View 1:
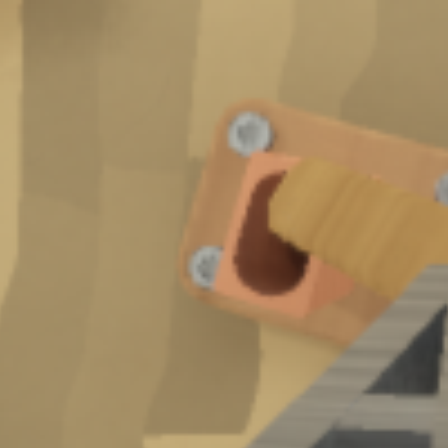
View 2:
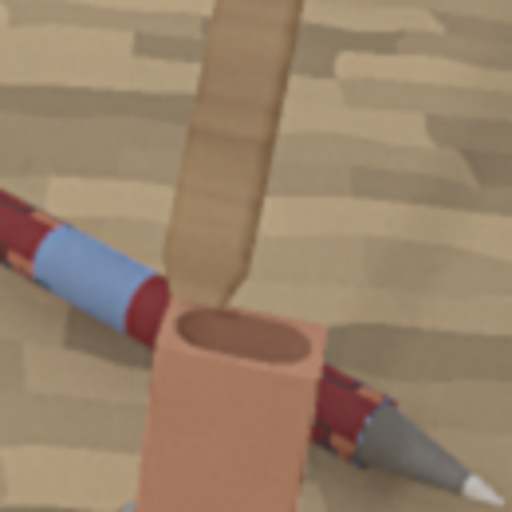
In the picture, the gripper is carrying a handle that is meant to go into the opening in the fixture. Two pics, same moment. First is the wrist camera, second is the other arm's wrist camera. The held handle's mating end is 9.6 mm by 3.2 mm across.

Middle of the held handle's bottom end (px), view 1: (286, 190)
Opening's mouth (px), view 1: (277, 234)
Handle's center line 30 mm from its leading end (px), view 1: (393, 240)
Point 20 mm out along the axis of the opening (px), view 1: (240, 238)
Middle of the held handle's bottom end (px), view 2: (197, 302)
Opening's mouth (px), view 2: (243, 336)
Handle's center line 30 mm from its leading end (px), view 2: (254, 23)
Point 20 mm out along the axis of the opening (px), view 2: (267, 168)
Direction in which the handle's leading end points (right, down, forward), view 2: [-0.21, 0.97, -0.11]
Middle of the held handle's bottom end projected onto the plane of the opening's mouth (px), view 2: (194, 325)
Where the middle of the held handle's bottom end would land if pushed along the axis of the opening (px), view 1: (291, 190)

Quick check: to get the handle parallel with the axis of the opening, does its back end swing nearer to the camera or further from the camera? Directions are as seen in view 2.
Nearer

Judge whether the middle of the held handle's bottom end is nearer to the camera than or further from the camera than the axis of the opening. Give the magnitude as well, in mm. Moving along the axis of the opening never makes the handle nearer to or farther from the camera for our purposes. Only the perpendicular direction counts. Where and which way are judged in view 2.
Further, 0.5 mm

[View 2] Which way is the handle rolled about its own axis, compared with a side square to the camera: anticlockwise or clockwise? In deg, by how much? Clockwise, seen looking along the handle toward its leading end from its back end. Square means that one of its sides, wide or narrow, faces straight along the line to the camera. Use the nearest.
Clockwise, 20°

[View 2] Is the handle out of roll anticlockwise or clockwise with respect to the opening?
Clockwise

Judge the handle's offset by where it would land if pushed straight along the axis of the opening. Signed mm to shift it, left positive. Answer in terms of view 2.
-5.2 mm

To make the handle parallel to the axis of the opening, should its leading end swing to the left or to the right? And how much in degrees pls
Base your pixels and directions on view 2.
Right, 4°

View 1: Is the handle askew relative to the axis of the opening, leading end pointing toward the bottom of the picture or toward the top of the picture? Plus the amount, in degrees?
Up, 8°

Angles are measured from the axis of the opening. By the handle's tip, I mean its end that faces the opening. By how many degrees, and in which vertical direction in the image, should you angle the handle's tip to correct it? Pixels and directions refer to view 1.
8° down
